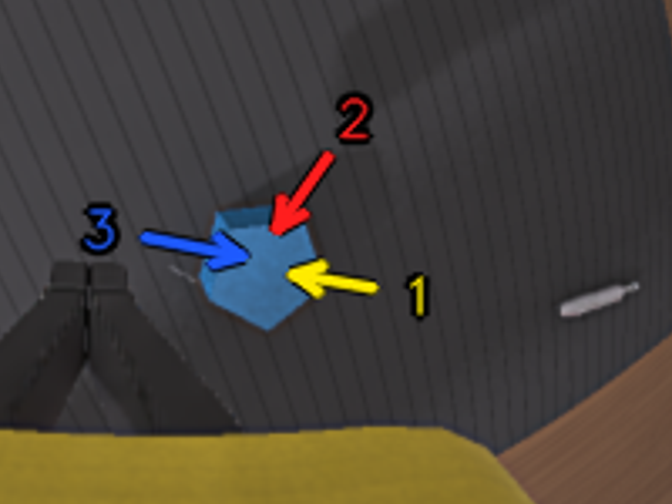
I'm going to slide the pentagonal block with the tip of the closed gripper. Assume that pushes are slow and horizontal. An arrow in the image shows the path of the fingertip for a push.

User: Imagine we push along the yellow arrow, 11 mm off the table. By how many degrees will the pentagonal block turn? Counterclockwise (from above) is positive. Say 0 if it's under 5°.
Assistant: 0
